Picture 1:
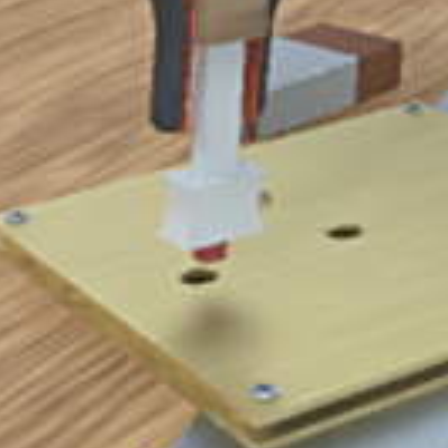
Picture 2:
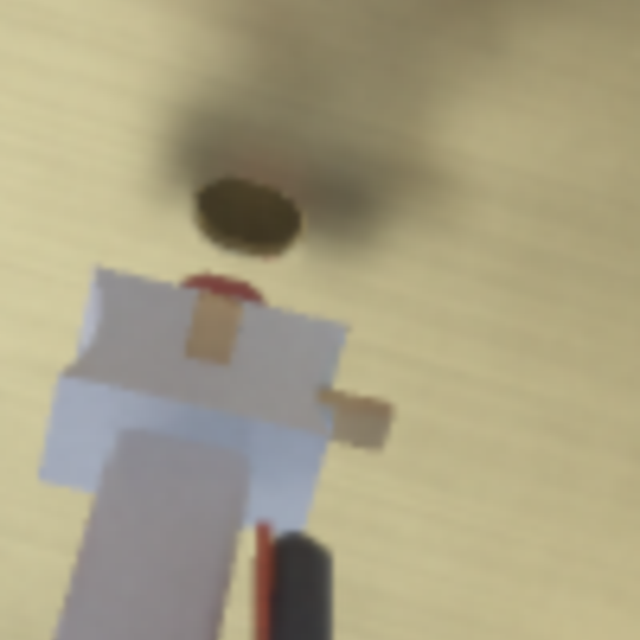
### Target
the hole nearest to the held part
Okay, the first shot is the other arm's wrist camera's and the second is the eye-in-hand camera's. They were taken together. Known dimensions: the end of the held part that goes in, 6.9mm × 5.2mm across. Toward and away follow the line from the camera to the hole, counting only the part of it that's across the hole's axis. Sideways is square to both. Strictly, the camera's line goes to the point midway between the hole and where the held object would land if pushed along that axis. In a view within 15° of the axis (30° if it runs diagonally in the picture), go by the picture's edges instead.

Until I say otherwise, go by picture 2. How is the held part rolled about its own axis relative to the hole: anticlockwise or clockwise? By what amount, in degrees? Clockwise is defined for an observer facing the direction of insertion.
2° anticlockwise

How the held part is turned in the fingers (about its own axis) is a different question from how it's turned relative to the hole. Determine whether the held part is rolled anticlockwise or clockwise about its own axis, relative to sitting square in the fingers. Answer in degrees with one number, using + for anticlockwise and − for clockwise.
-12

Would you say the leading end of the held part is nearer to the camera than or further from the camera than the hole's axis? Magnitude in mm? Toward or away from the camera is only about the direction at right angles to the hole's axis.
3.7 mm further

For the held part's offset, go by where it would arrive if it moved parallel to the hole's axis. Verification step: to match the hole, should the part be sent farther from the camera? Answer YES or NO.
NO

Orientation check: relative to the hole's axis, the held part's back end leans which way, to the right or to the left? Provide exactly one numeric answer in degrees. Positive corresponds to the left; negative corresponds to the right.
-3
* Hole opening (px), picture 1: (198, 276)
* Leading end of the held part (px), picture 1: (210, 257)
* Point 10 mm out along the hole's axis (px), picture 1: (198, 229)
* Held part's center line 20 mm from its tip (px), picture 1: (215, 158)
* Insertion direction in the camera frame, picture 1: [0.07, 0.87, 0.49]
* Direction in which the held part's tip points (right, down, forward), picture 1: [0.02, 0.88, 0.47]
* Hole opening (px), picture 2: (247, 220)
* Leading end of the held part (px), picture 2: (221, 304)
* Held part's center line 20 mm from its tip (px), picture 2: (175, 486)
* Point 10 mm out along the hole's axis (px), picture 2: (218, 300)
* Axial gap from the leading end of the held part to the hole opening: 5.5 mm
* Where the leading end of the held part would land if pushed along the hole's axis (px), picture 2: (236, 261)
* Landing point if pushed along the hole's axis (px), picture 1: (209, 283)

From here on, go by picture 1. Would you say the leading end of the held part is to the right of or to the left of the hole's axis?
Right

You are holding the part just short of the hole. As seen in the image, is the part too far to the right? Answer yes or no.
Yes
